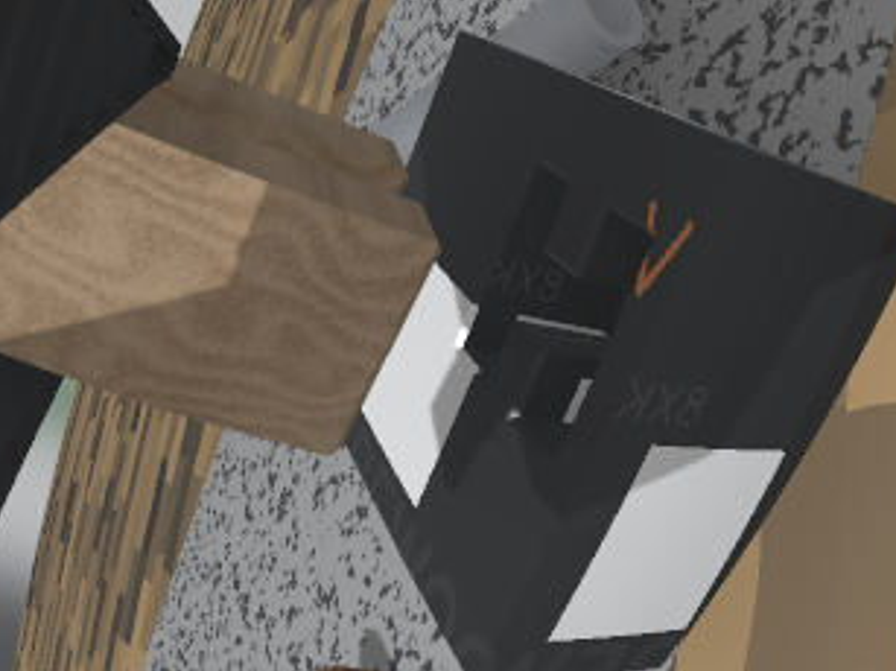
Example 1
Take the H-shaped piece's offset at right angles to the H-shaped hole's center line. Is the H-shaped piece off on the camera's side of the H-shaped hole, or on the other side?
the other side

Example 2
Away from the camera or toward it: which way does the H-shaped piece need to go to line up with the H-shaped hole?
toward

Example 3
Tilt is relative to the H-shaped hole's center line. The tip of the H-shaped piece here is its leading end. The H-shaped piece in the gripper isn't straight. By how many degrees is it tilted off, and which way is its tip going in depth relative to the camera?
4.9°, tip toward the camera

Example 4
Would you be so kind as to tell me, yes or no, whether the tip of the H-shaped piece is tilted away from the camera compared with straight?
No

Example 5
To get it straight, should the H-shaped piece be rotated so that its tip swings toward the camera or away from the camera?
Away from the camera

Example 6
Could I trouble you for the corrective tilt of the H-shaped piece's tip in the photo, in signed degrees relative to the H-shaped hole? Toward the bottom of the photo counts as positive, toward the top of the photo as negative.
-4.3°

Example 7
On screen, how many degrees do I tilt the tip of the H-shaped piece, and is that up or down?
4.3°, up

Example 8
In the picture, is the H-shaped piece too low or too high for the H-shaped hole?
It's too low in the picture.

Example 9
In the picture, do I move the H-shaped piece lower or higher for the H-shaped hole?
Move it higher in the picture.

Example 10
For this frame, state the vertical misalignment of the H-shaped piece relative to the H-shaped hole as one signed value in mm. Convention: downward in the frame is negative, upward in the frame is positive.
-4.0 mm
